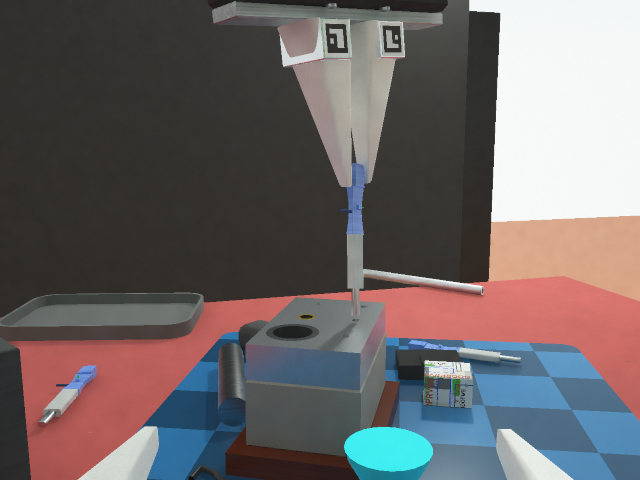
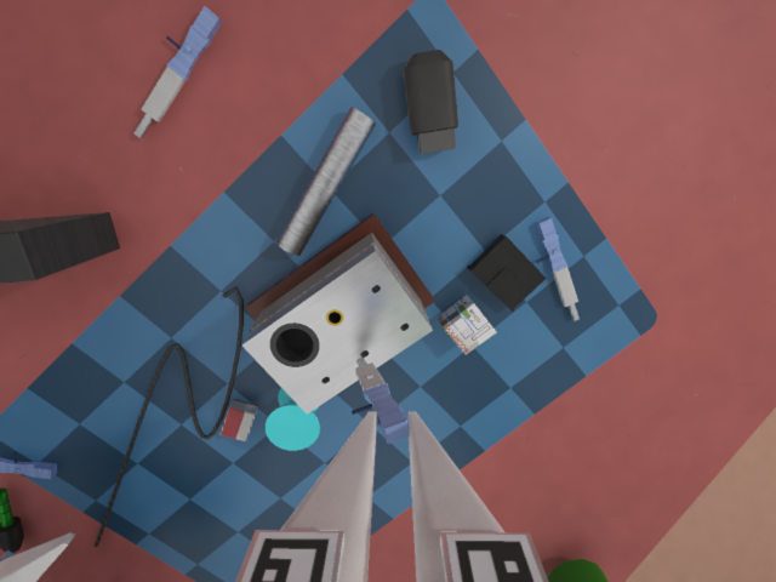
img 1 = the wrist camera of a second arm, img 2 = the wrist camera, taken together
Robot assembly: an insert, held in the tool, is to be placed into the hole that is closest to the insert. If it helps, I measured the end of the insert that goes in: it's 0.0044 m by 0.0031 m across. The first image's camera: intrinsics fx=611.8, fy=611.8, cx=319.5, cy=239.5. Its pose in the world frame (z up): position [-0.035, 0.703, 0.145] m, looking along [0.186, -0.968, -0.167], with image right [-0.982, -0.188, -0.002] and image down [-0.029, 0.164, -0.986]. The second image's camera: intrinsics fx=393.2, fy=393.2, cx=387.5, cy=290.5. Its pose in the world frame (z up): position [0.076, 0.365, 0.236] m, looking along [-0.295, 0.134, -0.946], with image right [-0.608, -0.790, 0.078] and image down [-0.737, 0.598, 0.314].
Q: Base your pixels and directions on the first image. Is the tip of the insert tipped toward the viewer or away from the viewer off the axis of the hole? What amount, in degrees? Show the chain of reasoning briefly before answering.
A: If it were straight, the insert would be seen about 73° from end-on
It's seen about 87° from end-on
Its rear end leans 87 - 73 = 14° away from the viewer, so its tip points toward the viewer
Answer: toward, 14 degrees
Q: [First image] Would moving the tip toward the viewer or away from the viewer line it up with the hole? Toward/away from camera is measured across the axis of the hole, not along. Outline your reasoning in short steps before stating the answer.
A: The first image: tip at (355, 315), hole at (355, 320)
The second image: tip at (360, 360), hole at (364, 354)
Let g be the gap along the axis, d the offset away from the first image's camera, and s the offset to the right in the first image
s ≈ -0.1 mm
In the first image it looks 2.3 mm out along the axis: 0.96 g + 0.29 d = 2.3
In the second image it looks 3.2 mm out along the axis: 0.46 g - 0.61 d + 0.64 s = 3.2
Solving: g = 3.3 mm, d = -2.9 mm
Answer: away
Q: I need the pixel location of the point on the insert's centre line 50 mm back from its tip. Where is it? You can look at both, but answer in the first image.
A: (355, 211)
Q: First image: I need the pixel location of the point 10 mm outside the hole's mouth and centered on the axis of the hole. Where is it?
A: (355, 300)
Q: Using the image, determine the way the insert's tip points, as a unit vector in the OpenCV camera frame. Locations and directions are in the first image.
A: [0.00, 1.00, -0.06]
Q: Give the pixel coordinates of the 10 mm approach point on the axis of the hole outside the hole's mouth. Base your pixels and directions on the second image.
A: (365, 363)
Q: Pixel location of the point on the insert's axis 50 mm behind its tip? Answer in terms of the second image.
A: (382, 402)
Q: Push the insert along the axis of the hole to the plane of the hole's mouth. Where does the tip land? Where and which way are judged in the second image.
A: (360, 357)
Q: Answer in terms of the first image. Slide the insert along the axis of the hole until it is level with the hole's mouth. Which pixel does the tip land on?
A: (355, 321)
